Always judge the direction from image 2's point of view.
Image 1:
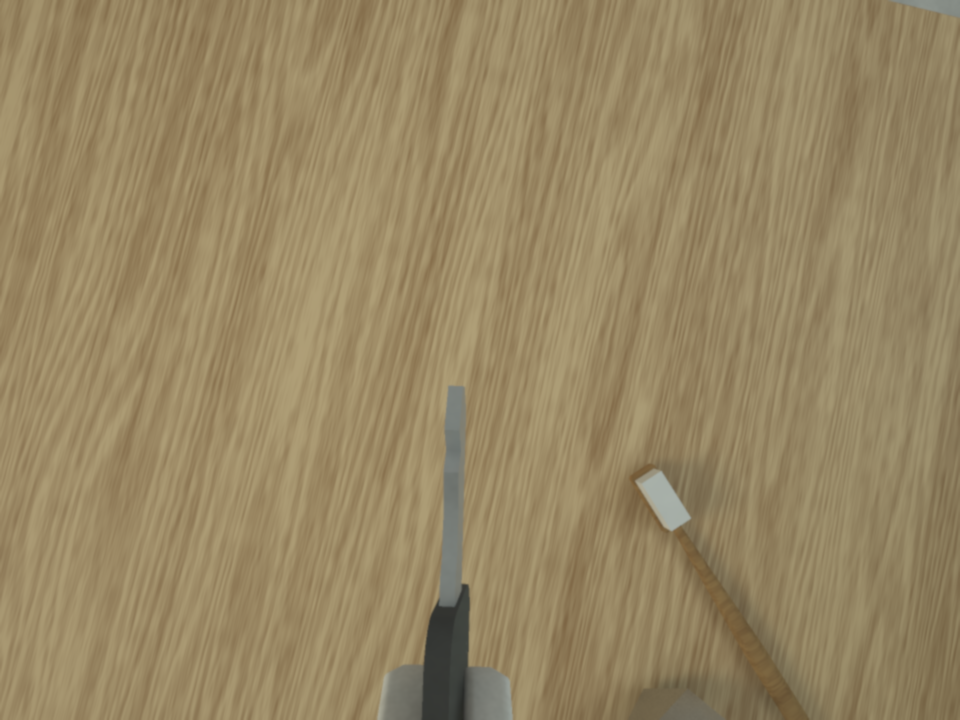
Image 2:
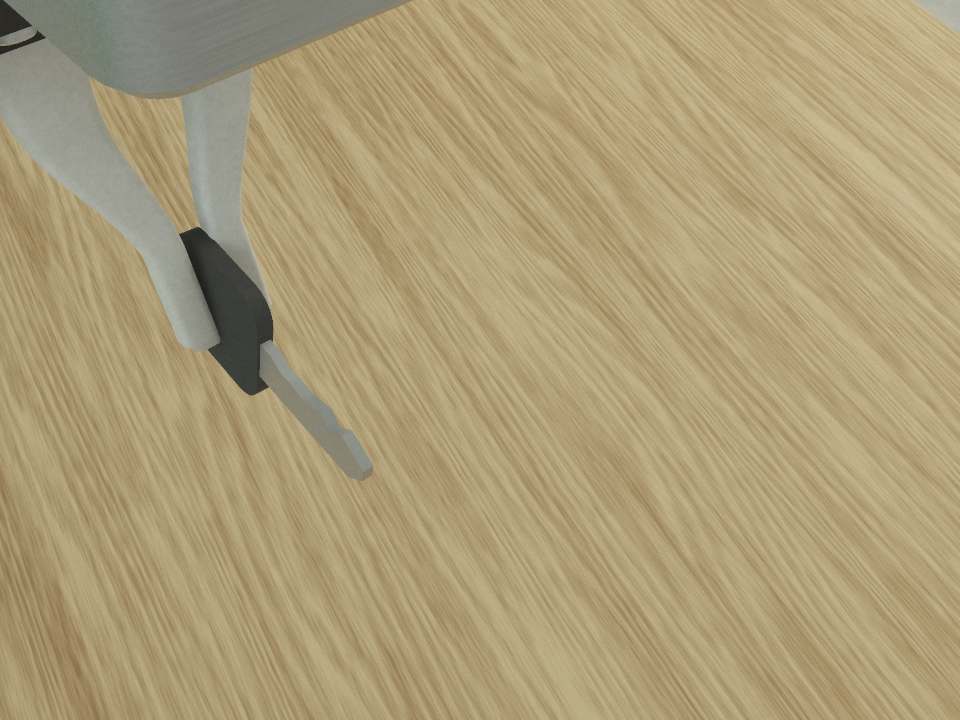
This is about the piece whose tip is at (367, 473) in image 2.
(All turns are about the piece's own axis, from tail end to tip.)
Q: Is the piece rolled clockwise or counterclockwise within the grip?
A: clockwise
